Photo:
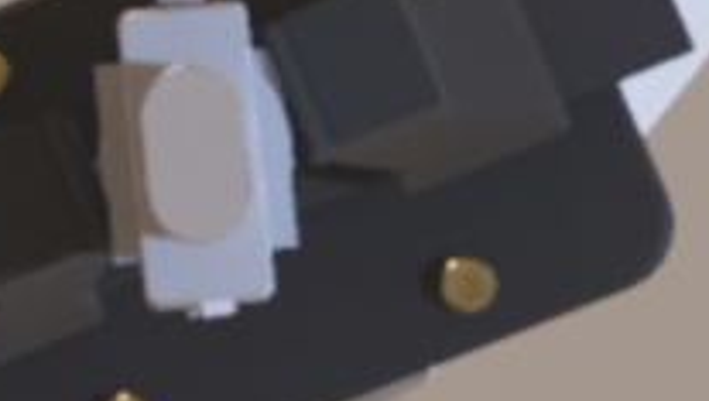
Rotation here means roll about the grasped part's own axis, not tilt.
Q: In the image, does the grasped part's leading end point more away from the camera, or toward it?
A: Toward
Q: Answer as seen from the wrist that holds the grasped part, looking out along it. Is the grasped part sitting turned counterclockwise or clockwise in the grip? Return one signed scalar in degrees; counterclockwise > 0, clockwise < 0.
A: +16.9
